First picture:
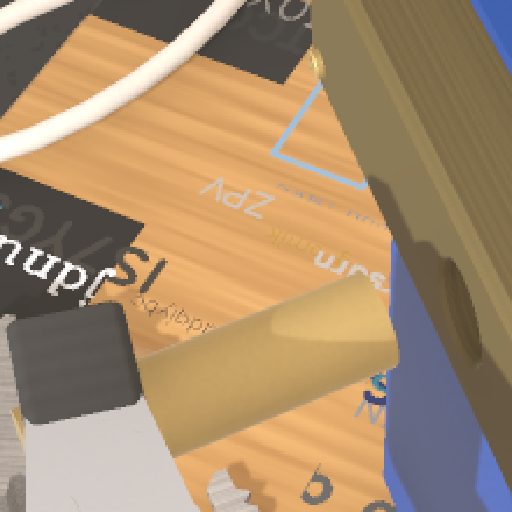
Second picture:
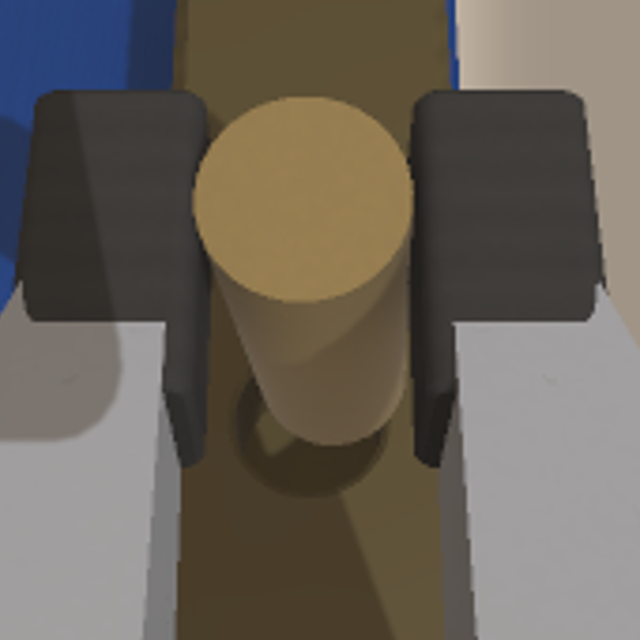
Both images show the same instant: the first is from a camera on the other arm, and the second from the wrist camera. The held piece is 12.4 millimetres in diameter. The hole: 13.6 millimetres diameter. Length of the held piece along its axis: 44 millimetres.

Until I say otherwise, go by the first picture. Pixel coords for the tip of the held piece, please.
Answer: (376, 319)
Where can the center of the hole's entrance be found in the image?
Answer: (458, 311)
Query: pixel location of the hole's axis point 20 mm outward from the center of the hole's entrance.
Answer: (304, 355)
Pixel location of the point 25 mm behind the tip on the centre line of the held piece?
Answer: (184, 397)
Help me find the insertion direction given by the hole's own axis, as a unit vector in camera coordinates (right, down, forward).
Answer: [0.94, -0.25, 0.24]
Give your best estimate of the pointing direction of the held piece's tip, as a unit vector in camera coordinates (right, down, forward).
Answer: [0.90, -0.34, 0.28]
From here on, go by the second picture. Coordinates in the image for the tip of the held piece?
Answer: (332, 372)
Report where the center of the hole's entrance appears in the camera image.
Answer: (308, 417)
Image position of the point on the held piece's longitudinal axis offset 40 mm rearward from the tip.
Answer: (307, 219)
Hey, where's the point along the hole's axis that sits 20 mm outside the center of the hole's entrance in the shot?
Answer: (303, 342)
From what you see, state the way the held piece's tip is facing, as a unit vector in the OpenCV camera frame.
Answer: [0.05, 0.36, 0.93]
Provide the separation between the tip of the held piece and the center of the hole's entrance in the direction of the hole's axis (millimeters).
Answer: 10.5 mm
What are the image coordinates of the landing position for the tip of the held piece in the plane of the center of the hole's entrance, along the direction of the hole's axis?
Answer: (333, 410)
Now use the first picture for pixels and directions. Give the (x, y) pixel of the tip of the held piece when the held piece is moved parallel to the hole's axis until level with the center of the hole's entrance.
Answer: (457, 296)
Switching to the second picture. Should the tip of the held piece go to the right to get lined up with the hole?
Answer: No
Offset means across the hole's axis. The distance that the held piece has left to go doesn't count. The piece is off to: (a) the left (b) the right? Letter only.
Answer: b
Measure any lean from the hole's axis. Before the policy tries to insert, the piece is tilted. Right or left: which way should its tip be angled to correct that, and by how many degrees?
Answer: Left, 2 degrees
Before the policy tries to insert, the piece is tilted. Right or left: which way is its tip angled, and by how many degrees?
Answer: Right, 2 degrees
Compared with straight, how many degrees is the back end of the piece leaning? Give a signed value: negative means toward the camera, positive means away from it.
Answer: -6°
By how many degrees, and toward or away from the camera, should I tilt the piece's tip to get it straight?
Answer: 6 degrees, toward the camera.
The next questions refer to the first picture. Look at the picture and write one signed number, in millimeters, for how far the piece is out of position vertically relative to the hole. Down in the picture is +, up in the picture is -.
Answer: -1.8 mm
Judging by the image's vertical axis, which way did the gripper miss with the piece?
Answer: Up
